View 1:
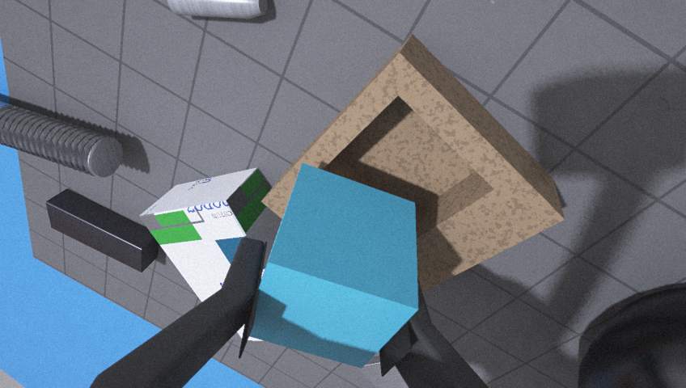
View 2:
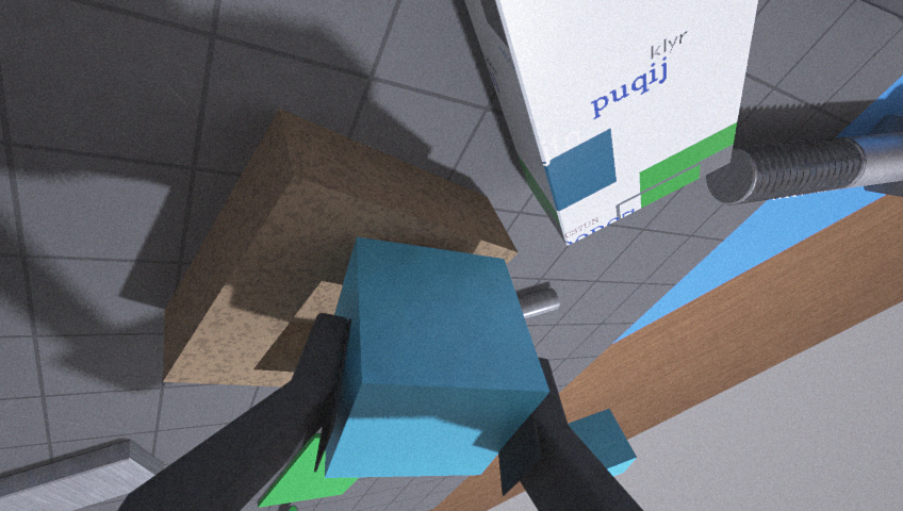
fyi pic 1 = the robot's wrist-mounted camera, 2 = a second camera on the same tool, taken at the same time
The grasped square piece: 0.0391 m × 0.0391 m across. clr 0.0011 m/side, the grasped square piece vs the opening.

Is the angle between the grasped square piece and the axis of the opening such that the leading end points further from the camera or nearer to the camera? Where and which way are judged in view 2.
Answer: further
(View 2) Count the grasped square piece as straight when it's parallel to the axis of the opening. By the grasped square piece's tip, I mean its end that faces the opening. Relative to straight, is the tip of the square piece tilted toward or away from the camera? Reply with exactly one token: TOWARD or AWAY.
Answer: AWAY
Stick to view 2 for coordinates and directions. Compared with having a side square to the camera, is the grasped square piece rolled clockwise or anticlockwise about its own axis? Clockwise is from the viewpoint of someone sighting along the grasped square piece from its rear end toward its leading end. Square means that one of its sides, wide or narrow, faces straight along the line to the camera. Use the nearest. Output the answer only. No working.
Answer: clockwise
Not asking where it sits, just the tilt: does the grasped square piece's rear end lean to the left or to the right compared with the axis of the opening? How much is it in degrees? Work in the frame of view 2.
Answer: left, 9.3°
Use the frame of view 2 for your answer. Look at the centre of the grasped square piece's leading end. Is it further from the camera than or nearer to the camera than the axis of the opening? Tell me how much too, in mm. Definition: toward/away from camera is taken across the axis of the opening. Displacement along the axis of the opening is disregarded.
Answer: nearer, 16.3 mm
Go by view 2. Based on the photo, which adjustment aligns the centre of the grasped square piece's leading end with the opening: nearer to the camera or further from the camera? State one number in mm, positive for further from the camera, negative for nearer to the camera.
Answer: 16.3
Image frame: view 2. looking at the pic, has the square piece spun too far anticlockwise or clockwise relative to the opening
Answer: anticlockwise
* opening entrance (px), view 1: (399, 182)
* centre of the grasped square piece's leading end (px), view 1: (340, 221)
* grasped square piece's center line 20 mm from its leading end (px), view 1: (332, 266)
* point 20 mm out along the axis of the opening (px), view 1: (387, 218)
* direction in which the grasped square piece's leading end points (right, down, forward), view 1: [0.12, -0.65, 0.75]
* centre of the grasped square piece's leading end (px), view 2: (412, 299)
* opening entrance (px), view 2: (350, 336)
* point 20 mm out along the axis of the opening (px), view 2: (365, 396)
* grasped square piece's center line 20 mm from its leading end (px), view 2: (420, 360)
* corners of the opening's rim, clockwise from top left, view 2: (321, 281), (442, 305), (371, 376), (252, 369)
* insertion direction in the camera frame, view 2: [-0.33, -0.73, 0.60]
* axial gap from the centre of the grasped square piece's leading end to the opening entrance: 4.9 mm
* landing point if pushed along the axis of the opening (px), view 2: (407, 286)
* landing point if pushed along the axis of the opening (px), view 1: (343, 213)
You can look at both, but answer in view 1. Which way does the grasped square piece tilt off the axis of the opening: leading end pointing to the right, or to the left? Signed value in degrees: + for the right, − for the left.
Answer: -11.1
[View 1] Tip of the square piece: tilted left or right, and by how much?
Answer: Left by 11.1°
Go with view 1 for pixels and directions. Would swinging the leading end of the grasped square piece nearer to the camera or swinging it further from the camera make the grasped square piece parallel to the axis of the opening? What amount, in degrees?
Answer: further, 3.6°
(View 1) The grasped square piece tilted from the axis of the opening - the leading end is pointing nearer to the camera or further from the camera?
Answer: nearer
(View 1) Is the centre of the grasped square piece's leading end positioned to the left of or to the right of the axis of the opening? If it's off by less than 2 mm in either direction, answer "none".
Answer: left
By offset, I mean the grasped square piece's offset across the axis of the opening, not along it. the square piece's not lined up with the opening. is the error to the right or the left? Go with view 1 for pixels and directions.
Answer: to the left
